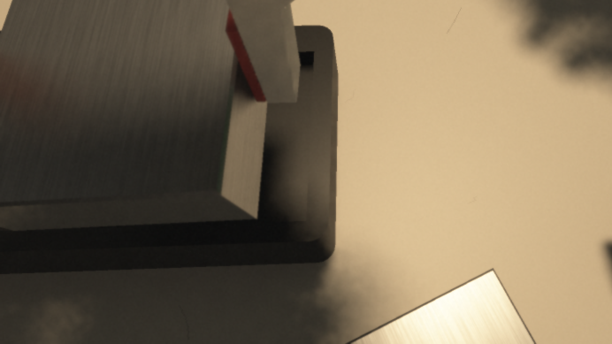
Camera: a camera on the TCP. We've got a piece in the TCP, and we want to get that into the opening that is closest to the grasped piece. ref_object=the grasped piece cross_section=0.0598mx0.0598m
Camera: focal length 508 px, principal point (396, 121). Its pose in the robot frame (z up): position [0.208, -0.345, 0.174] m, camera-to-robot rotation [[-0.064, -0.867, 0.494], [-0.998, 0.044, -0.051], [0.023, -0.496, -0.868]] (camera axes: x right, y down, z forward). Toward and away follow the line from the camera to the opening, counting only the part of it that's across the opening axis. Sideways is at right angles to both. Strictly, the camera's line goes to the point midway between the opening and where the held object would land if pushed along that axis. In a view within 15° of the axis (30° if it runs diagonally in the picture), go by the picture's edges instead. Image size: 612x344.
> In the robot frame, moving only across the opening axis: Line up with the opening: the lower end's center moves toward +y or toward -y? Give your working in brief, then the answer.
Move to the right ≈ 10.0 mm, along [0.57, -0.82, 0.00]
Move further from the camera ≈ 8.6 mm, along [0.82, 0.57, 0.00]
y: 10.0 × -0.82 + 8.6 × 0.57 = -3.3 mm
=> -y
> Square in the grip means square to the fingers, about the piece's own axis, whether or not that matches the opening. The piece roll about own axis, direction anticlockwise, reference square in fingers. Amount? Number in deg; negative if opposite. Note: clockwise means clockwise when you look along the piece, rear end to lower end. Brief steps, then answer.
Across its lower end, its midline runs from (135, 222) to (173, 18)
Square in the fingers, that would run from (134, 222) to (174, 18)
So it's rolled about 0°
=> 0
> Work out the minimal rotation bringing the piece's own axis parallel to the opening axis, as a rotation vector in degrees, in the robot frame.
[8, 5, 0]
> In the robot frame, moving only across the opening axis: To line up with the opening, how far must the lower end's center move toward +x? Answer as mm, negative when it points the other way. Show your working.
Move to the right ≈ 10.0 mm, along [0.57, -0.82, 0.00]
Move further from the camera ≈ 8.6 mm, along [0.82, 0.57, 0.00]
x: 10.0 × 0.57 + 8.6 × 0.82 = 12.8 mm
=> 12.8
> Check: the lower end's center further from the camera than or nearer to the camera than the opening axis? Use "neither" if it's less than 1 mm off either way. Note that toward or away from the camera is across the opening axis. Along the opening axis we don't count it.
nearer
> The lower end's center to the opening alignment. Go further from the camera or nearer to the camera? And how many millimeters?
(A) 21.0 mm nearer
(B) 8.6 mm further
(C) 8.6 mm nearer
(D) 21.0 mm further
B
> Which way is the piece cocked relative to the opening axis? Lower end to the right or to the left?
right
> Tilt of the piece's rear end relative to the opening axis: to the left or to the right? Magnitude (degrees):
9° left
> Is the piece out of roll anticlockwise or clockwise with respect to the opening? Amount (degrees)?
1° clockwise
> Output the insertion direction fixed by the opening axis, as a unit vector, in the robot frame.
[0.00, 0.00, -1.00]
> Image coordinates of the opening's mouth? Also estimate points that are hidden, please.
(213, 130)
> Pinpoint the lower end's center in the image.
(156, 111)
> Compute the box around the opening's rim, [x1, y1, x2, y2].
[89, 51, 314, 228]
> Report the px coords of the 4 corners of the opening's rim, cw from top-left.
(135, 54), (314, 51), (306, 220), (89, 228)
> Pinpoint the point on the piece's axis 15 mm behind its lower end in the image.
(122, 83)
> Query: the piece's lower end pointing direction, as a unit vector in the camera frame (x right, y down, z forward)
[0.10, 0.41, 0.91]
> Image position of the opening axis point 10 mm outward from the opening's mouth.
(204, 115)
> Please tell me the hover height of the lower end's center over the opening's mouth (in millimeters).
34.2
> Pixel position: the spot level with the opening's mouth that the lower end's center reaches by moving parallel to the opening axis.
(197, 166)
